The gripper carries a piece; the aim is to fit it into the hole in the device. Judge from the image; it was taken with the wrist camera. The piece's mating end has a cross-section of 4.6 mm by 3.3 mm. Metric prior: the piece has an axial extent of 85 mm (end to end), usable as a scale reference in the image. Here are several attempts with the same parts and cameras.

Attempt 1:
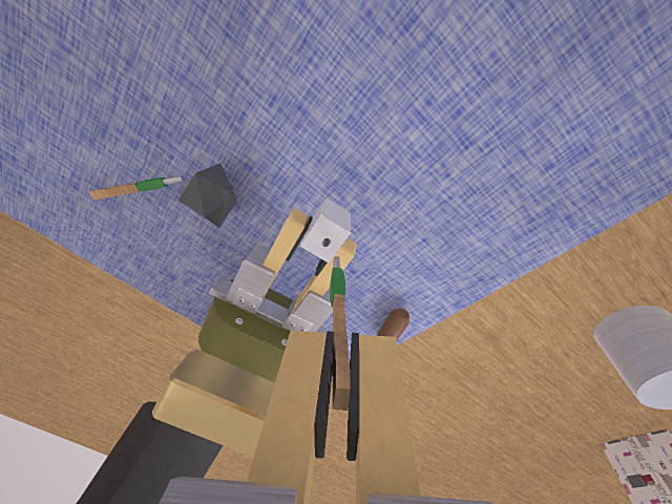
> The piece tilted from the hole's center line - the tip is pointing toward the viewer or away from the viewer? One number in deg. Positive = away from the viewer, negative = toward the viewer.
5
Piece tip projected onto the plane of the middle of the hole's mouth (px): (336, 257)

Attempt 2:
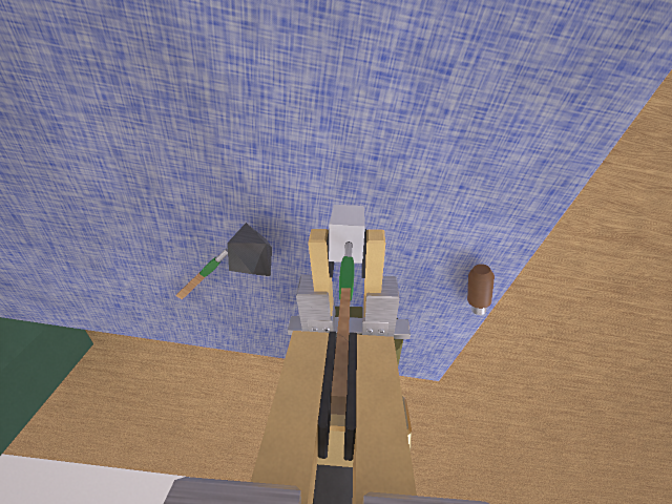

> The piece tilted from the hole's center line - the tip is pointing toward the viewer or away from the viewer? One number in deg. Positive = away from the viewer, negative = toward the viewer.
0
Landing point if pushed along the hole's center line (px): (348, 246)

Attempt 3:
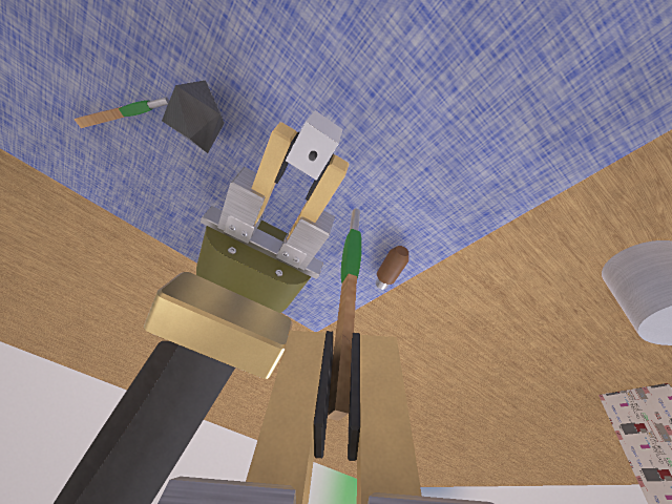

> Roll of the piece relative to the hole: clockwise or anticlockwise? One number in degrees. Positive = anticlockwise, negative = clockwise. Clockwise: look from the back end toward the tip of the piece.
10

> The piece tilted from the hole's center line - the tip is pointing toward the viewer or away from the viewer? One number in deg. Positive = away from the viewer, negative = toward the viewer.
-10
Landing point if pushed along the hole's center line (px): (356, 197)

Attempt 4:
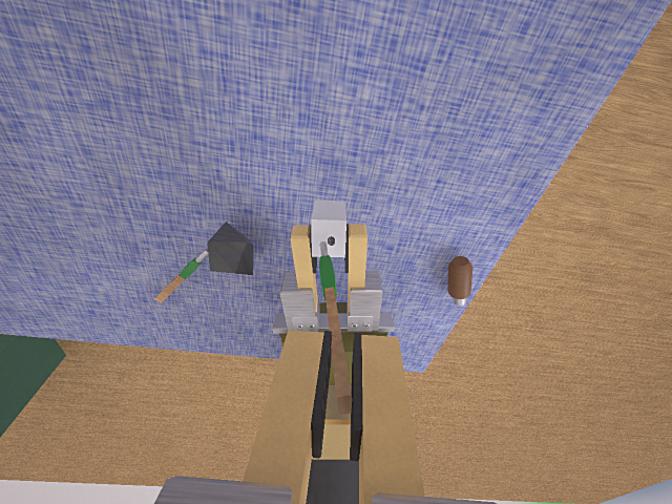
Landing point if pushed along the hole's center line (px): (323, 243)

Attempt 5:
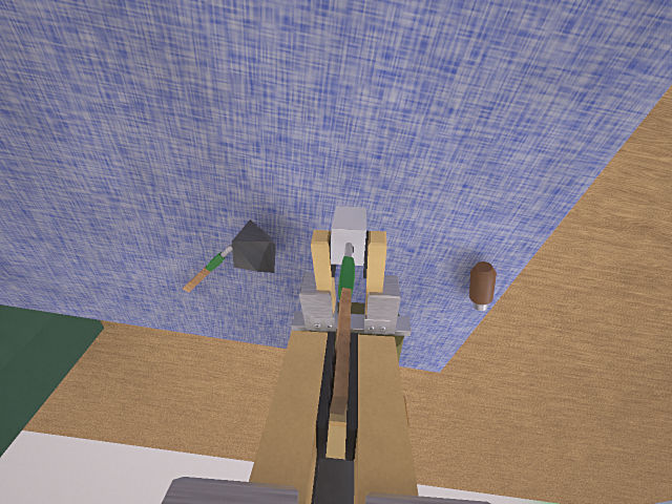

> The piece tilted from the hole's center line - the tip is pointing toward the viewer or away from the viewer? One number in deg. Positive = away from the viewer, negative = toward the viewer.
3
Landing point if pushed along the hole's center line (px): (348, 245)

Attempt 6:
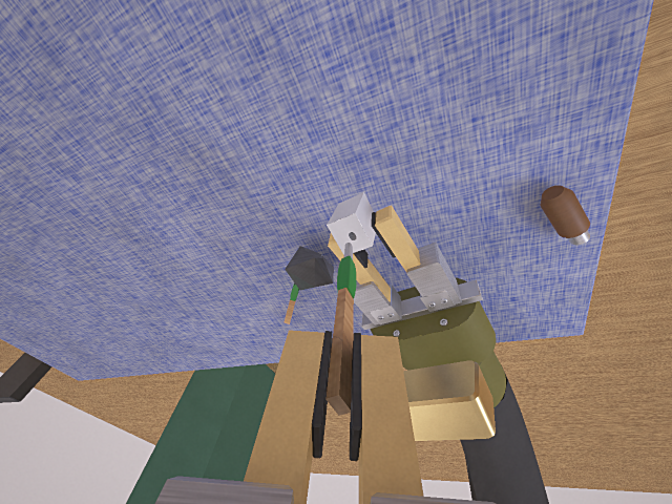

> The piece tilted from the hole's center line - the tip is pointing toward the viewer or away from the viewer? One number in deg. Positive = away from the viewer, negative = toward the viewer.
7
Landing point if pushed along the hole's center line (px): (352, 236)

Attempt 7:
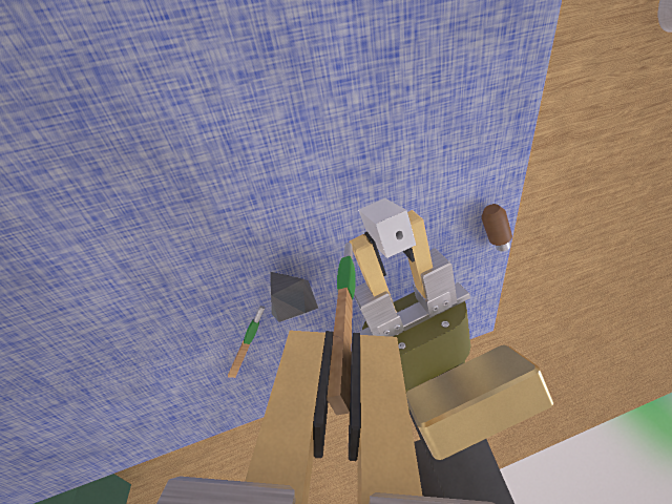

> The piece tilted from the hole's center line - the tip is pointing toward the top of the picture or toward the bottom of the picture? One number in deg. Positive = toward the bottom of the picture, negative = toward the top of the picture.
-5
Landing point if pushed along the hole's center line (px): (348, 246)

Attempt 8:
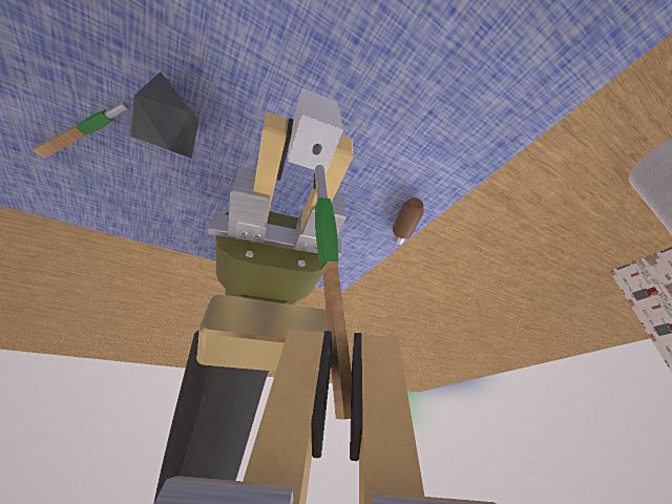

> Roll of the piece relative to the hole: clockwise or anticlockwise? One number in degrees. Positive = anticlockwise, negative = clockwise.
4

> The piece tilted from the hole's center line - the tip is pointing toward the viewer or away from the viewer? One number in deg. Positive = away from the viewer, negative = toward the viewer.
-18
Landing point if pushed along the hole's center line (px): (318, 153)
